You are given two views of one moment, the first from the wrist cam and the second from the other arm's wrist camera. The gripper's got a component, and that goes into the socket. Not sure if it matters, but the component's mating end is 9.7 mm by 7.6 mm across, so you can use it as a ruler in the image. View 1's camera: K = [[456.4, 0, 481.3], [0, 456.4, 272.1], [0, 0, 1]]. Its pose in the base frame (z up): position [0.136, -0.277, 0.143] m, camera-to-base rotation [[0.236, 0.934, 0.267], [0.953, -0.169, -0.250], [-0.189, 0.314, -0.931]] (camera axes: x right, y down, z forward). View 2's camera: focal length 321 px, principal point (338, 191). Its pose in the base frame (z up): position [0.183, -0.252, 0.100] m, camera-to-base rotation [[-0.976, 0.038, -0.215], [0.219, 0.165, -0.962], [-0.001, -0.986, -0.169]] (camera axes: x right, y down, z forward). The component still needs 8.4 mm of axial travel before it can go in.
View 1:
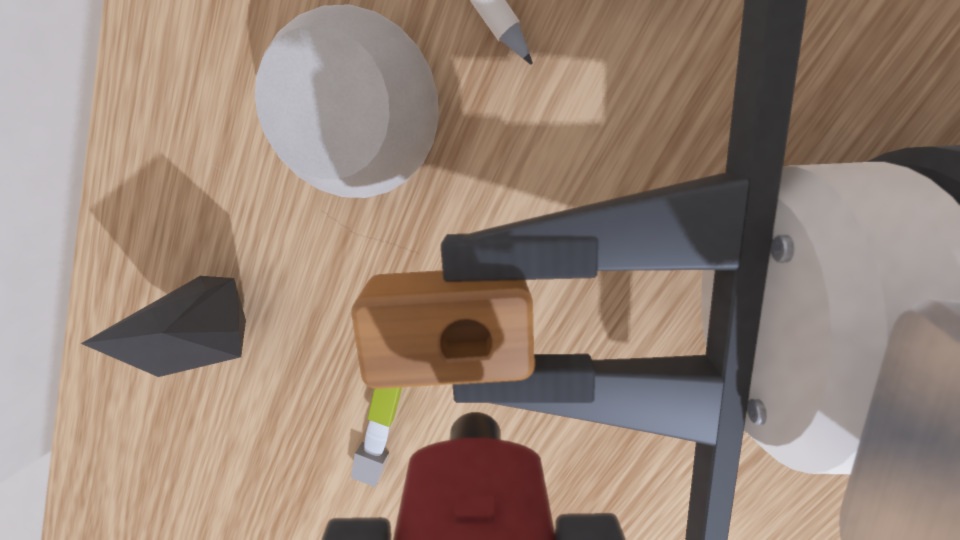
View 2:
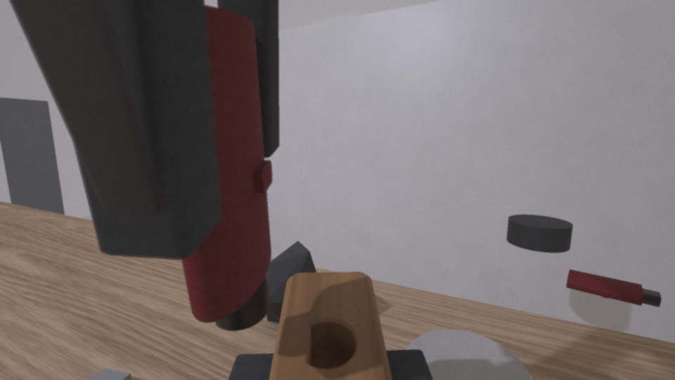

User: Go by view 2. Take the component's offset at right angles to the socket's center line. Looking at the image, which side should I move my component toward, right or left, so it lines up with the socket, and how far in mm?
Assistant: Right, 14 mm
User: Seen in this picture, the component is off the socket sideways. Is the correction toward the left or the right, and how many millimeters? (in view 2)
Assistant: Toward the right, 14 mm
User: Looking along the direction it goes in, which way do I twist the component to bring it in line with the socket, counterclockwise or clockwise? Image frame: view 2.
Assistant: Twist it 3.2° counterclockwise.
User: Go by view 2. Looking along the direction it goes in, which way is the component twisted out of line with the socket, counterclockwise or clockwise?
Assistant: It's twisted 3.2° clockwise out of line.
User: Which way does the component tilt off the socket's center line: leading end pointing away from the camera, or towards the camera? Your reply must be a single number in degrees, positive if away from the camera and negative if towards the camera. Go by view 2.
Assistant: -1.0
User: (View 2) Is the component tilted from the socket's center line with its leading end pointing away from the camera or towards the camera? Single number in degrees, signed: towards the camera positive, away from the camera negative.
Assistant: 1.0
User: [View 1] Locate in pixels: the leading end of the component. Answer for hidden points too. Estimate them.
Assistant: (475, 432)
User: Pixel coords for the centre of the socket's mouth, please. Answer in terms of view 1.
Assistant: (466, 344)
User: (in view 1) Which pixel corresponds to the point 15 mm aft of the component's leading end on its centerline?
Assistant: (474, 492)
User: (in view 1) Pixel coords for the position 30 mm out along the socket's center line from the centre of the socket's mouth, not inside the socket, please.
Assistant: (464, 445)
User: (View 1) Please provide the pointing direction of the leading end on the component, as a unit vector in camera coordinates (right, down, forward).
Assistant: [-0.01, -0.31, 0.95]
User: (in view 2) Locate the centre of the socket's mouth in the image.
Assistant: (327, 341)
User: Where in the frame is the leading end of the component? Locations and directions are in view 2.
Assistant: (241, 310)
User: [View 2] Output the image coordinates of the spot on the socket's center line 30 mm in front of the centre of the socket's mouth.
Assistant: (324, 189)
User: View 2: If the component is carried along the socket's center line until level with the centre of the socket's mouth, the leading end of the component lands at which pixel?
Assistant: (246, 347)
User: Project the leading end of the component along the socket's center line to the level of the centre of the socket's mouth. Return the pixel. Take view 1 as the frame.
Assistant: (474, 406)
